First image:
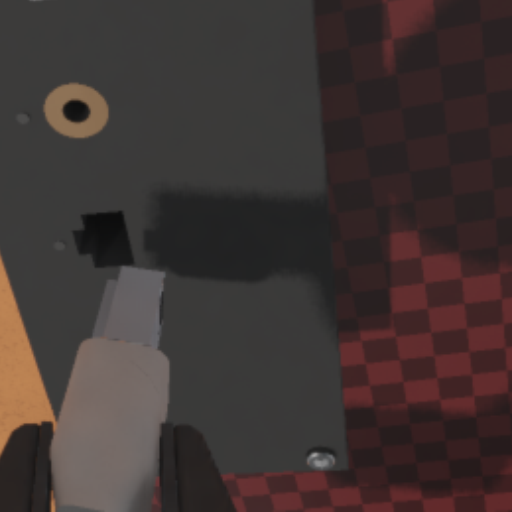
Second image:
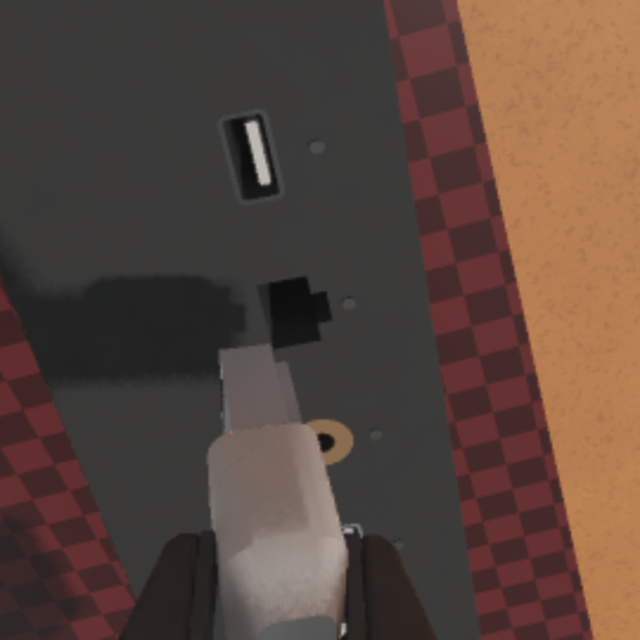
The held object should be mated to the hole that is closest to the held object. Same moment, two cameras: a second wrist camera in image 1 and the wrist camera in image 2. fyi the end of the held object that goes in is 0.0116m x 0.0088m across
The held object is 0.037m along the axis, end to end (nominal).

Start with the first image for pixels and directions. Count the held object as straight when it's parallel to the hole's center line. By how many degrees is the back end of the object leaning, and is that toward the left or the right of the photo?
6.6°, toward the left.
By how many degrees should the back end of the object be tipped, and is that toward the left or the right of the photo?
6.6°, toward the right.
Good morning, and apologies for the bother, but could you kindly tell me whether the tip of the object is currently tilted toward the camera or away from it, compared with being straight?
Toward
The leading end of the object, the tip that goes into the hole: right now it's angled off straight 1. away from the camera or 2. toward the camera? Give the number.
2
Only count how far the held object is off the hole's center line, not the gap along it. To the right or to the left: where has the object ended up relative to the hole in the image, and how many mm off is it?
To the right, 6.5 mm
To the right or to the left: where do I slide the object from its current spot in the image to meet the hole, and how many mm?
To the left, 6.5 mm
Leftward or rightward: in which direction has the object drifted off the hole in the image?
Rightward
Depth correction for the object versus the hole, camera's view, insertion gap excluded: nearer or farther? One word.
farther
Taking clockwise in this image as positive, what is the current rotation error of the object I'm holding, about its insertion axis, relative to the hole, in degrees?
+10.6°
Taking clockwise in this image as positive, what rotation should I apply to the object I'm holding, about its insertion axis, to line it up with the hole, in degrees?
-10.6°
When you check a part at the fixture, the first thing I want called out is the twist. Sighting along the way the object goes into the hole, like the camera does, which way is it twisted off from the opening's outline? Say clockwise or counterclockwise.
clockwise
